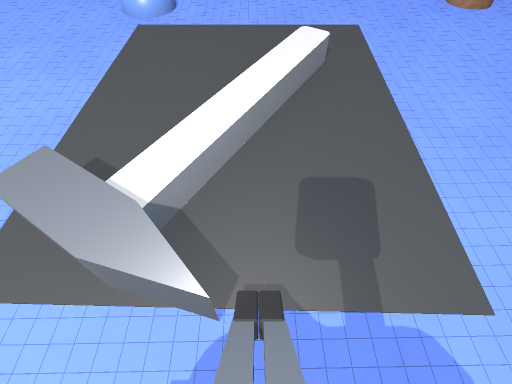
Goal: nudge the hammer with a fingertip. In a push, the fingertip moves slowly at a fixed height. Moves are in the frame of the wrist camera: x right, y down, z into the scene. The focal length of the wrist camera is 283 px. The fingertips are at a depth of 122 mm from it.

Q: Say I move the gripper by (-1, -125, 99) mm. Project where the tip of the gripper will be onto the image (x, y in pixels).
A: (255, 89)

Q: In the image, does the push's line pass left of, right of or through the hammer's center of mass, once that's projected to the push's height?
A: Right of it

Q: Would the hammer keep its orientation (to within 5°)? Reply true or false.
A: false

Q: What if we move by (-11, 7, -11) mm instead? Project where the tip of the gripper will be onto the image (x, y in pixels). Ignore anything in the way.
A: (230, 327)

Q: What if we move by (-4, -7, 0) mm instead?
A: (250, 283)
